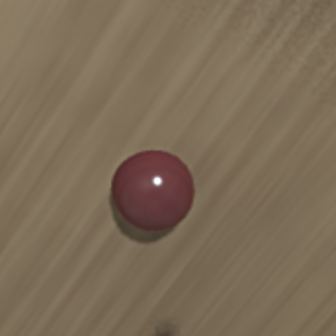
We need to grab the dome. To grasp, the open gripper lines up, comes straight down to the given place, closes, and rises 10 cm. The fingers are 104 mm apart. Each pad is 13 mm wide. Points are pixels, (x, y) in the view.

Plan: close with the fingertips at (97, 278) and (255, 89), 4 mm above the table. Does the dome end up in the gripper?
Yes
